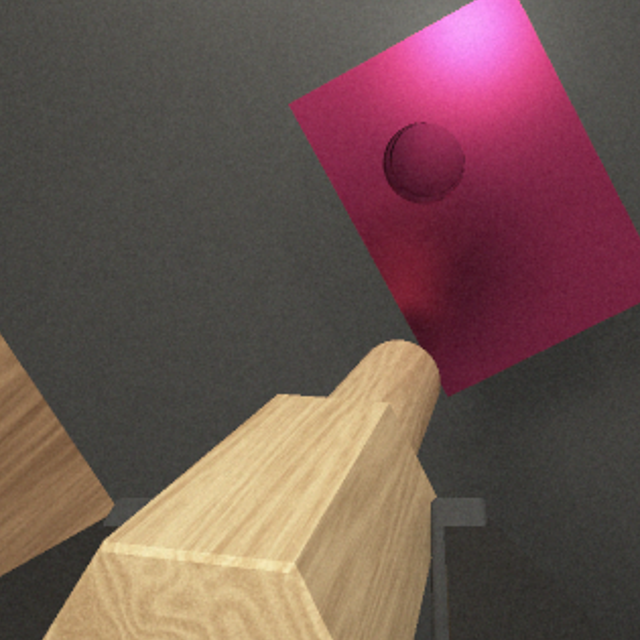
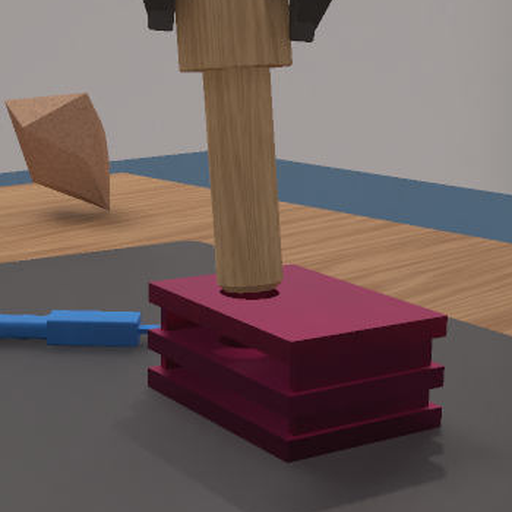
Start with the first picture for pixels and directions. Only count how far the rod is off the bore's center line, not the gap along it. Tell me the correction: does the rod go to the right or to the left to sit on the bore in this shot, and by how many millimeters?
To the right, 4.4 millimeters
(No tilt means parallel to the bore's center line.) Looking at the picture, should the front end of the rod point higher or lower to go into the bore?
higher
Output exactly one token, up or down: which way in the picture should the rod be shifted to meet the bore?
up
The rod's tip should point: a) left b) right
a
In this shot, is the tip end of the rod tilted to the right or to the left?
It's tilted to the right.
